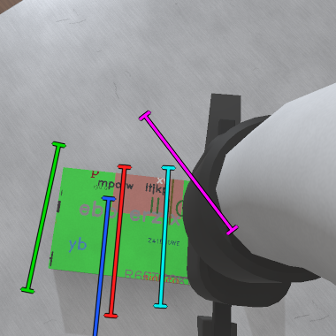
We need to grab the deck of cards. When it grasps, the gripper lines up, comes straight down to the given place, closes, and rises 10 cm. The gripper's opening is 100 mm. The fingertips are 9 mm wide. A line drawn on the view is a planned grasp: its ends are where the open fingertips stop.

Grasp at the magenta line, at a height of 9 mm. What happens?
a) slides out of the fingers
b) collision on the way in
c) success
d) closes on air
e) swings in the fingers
a
